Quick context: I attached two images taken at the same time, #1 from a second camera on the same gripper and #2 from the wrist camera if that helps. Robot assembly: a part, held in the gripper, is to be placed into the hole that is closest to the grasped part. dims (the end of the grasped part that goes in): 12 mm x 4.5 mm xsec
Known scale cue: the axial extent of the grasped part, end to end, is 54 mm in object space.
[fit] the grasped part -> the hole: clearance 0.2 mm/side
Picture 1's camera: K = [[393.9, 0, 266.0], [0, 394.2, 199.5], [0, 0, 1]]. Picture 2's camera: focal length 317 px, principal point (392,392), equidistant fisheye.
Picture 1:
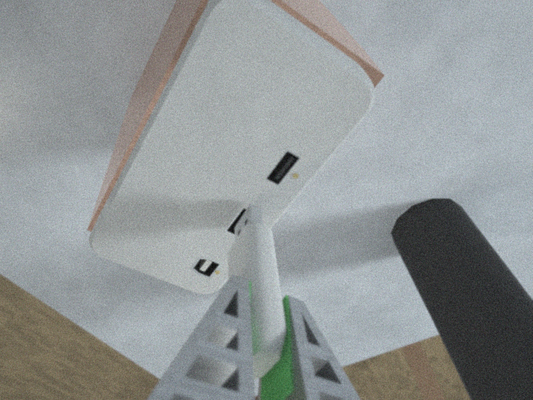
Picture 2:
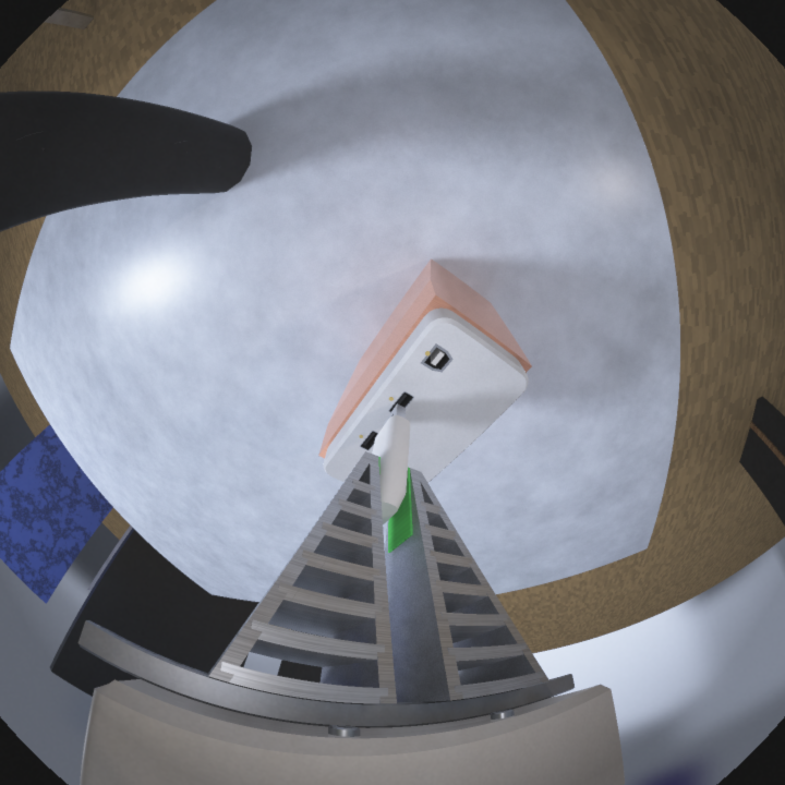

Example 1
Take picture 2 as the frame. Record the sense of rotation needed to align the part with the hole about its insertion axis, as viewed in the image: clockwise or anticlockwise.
clockwise

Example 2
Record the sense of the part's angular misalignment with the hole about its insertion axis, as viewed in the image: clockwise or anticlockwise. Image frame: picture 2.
anticlockwise

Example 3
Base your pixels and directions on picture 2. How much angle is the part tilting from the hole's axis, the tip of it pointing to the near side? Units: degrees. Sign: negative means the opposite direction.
-2

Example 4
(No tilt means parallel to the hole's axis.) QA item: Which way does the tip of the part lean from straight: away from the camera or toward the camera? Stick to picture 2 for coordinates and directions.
The tip leans 2° away from the camera.

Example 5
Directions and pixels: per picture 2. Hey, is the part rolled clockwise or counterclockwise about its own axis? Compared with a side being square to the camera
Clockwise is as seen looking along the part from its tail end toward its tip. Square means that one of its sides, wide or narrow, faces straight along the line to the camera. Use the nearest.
Clockwise

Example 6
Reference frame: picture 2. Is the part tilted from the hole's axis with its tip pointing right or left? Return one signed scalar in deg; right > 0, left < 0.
3

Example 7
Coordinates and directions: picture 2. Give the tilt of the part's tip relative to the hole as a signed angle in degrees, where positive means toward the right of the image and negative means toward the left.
+3°

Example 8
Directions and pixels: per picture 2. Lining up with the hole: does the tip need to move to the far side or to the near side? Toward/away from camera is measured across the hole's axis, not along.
Near side
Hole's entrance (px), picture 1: (240,222)
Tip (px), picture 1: (247,218)
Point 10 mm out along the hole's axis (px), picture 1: (240,241)
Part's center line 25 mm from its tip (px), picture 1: (251,273)
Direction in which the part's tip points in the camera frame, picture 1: [-0.09, -0.62, 0.78]
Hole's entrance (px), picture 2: (401,404)
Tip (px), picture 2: (394,415)
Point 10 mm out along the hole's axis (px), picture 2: (400,418)
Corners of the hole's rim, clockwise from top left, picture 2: (404,391), (413,397), (398,415), (389,410)
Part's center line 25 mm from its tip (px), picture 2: (389,453)
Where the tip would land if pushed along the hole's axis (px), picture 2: (395,411)
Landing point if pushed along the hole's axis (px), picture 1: (247,213)

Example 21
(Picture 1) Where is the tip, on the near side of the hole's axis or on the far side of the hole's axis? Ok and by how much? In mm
4.3 mm to the near side

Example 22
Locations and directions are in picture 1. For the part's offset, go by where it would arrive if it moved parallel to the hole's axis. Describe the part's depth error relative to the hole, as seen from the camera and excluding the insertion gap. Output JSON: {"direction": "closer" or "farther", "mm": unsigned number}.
{"direction": "closer", "mm": 4.3}

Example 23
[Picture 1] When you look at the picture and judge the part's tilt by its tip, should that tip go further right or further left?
The tip should go further right.

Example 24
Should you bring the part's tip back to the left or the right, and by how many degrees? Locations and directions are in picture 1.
The right, 3°
